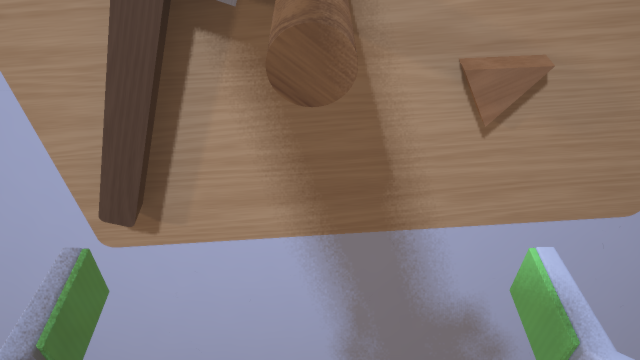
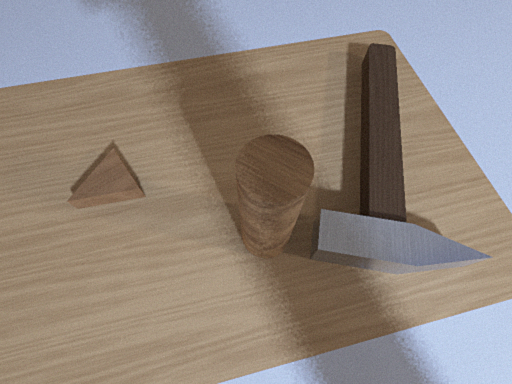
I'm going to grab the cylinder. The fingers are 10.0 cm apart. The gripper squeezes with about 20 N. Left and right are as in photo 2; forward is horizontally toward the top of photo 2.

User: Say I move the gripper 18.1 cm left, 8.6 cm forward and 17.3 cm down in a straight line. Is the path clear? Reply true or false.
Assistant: true
